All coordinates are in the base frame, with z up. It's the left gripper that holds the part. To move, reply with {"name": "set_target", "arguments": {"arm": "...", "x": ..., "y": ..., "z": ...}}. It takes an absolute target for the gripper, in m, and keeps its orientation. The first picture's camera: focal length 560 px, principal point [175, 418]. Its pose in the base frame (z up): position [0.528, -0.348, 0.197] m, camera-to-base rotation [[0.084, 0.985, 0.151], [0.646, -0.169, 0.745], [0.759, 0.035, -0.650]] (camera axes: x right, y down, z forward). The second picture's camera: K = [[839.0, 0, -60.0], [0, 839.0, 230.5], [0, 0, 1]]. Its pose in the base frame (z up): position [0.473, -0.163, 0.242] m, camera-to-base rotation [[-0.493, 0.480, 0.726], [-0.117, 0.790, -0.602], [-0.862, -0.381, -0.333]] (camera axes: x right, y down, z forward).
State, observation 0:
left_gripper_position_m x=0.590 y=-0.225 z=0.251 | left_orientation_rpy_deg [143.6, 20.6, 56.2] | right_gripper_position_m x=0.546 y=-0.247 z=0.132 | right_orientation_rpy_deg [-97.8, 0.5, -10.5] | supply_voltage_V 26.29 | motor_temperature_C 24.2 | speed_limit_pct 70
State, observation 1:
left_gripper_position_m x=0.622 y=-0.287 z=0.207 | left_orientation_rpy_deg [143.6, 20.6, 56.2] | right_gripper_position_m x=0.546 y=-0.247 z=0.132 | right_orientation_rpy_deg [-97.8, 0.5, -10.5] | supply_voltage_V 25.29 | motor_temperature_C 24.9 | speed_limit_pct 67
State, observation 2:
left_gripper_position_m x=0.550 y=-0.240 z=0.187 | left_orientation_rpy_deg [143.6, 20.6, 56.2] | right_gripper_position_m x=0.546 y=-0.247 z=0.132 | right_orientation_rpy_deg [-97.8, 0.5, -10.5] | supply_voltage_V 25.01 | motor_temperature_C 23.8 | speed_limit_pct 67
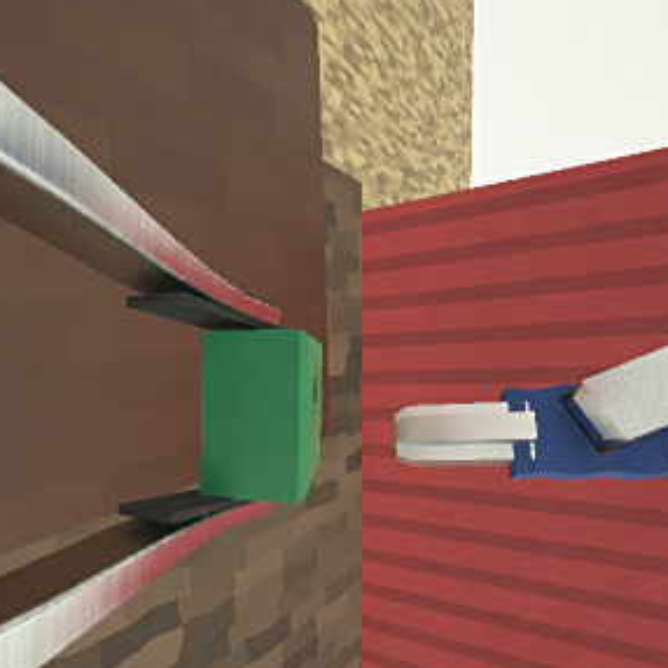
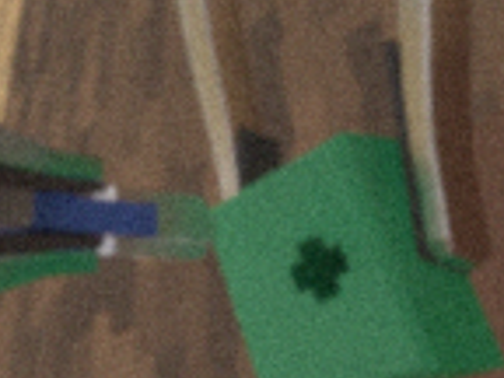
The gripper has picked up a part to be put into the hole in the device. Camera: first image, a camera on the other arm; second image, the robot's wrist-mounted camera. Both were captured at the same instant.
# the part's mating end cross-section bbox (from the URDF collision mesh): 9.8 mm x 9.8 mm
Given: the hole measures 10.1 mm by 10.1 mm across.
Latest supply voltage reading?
25.01 V
